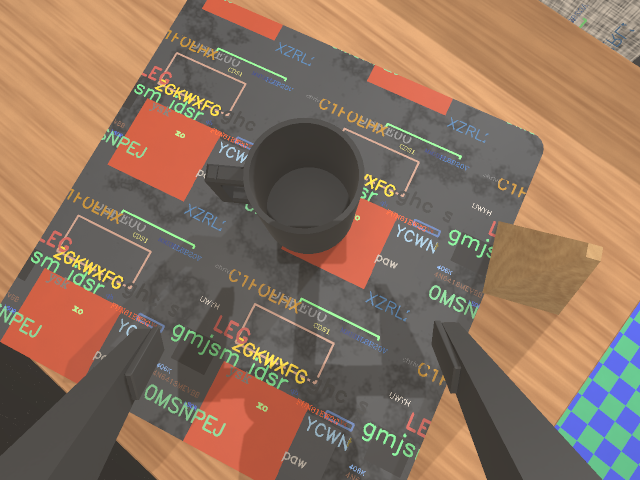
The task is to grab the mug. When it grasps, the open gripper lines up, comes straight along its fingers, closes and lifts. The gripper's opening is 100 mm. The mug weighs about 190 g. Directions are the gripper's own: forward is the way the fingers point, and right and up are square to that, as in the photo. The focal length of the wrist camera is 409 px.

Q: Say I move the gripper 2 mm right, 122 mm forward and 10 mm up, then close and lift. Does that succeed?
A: Yes

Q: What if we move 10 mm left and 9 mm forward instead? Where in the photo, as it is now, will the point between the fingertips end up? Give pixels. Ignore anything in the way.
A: (273, 320)
